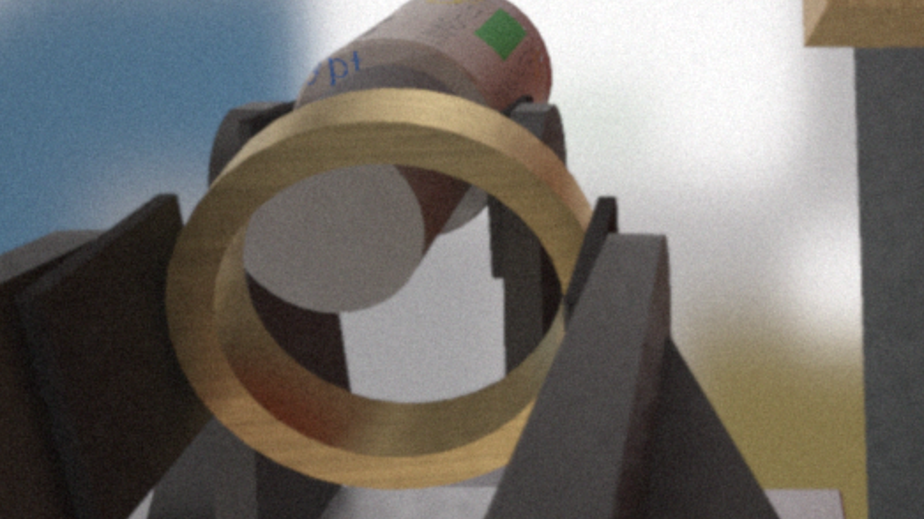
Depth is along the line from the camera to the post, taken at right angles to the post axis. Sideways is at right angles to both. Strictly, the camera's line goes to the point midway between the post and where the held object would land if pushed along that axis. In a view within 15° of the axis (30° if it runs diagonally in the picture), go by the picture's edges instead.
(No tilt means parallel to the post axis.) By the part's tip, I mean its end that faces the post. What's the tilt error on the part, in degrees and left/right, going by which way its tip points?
8° left
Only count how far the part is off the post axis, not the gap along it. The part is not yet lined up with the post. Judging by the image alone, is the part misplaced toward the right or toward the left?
Toward the right
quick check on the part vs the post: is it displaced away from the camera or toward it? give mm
toward the camera, 8.8 mm
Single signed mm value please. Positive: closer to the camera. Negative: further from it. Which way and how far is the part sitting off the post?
8.8
